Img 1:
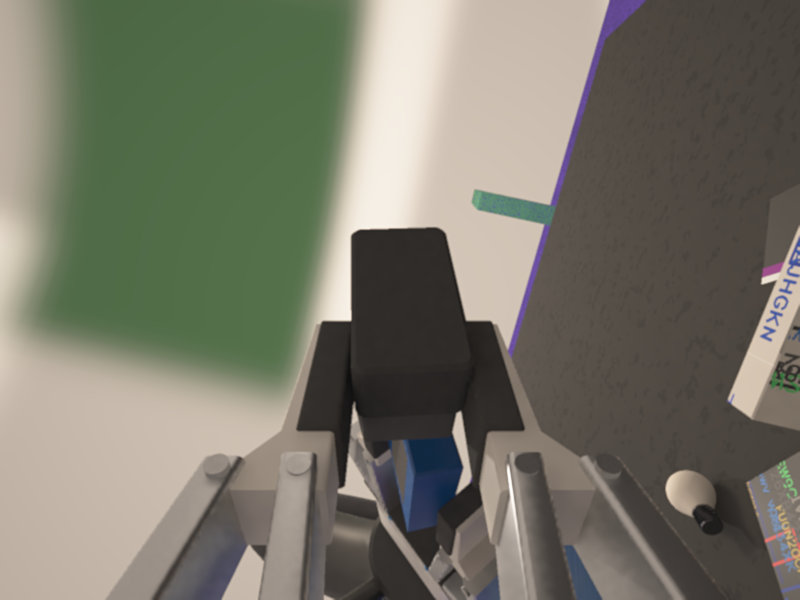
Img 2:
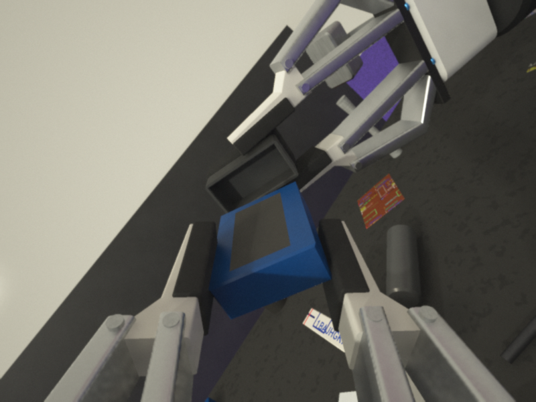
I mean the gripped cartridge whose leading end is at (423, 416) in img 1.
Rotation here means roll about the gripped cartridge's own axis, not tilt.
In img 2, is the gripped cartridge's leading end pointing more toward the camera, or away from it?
away
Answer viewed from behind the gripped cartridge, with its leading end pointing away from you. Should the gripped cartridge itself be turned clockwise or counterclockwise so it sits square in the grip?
clockwise
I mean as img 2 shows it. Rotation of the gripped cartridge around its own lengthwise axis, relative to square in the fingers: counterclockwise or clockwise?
counterclockwise
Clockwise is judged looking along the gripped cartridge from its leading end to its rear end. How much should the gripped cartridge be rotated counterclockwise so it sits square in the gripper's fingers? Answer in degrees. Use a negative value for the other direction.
26
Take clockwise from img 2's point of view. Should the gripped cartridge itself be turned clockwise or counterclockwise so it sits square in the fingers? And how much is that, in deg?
26° clockwise
